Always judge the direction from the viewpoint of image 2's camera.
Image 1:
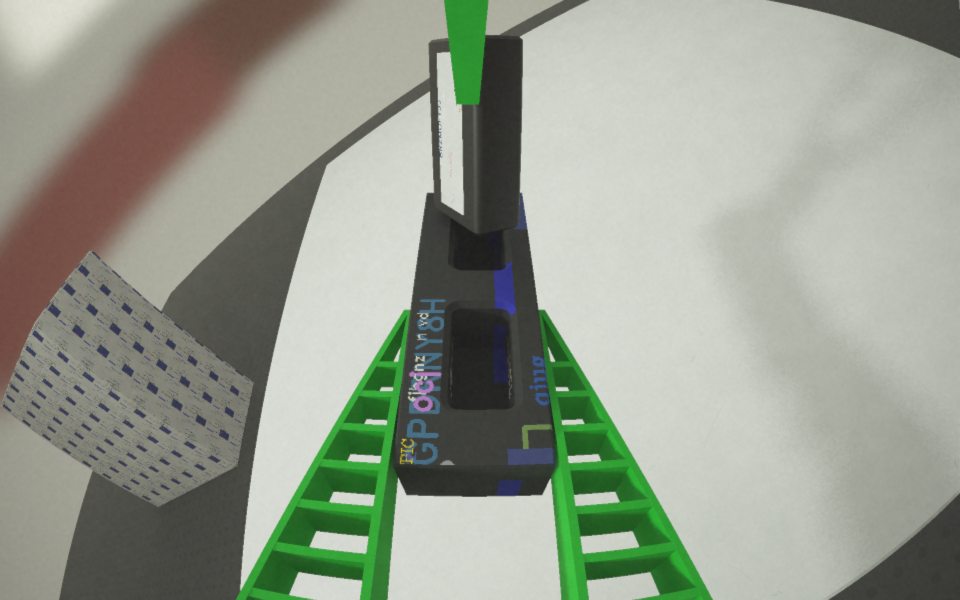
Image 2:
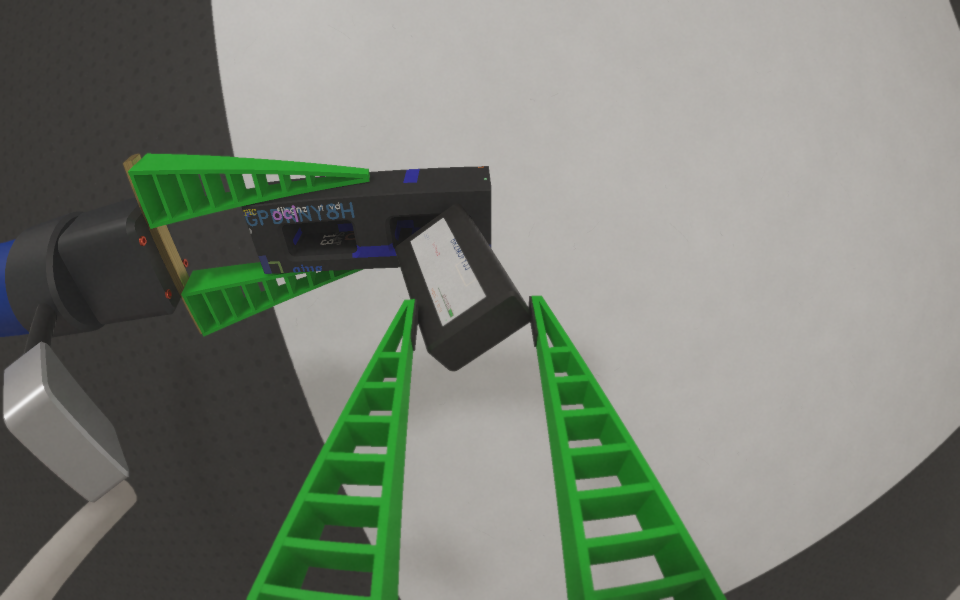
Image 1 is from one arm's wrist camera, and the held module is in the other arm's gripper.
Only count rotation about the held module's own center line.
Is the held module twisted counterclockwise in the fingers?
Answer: yes
